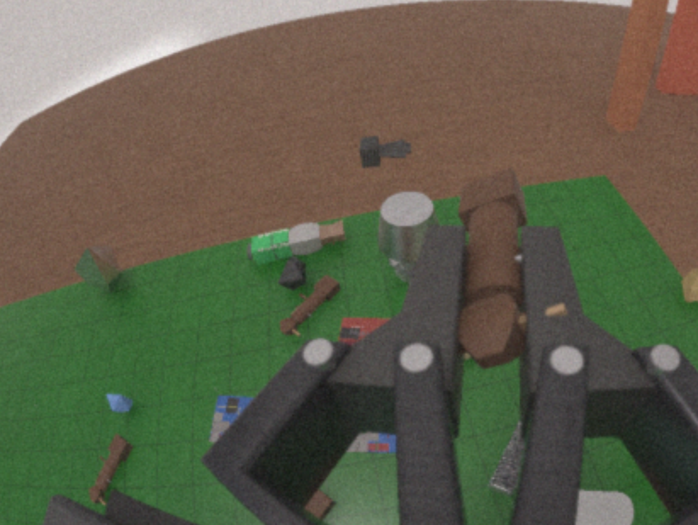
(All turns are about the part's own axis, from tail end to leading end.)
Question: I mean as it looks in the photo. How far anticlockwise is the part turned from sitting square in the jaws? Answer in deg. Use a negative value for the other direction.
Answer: 23
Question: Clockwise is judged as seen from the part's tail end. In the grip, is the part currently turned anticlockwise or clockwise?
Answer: anticlockwise
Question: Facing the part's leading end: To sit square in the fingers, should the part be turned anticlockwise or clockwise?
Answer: anticlockwise
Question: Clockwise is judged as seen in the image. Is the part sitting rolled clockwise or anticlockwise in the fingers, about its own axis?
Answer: anticlockwise
